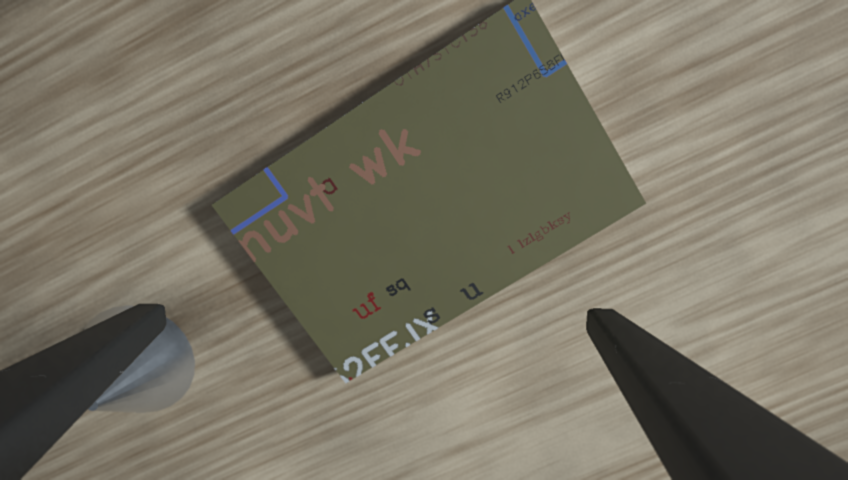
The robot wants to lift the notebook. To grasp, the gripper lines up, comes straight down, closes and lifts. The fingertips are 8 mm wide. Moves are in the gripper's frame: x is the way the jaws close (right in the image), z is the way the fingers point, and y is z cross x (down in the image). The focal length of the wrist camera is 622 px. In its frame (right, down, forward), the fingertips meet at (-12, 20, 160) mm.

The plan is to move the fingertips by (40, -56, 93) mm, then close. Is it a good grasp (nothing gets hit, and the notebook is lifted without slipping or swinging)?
No

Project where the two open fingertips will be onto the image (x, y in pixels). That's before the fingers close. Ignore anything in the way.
(357, 83) and (644, 85)

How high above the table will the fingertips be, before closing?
8 mm

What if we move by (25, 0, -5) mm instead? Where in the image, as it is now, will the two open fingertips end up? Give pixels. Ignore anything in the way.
(259, 324) and (693, 328)

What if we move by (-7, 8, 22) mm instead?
(175, 312) and (541, 316)

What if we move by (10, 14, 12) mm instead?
(224, 348) and (609, 352)

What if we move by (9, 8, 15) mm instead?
(221, 322) and (601, 326)

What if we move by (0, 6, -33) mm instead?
(106, 402) and (624, 407)

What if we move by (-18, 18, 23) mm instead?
(143, 340) and (502, 344)
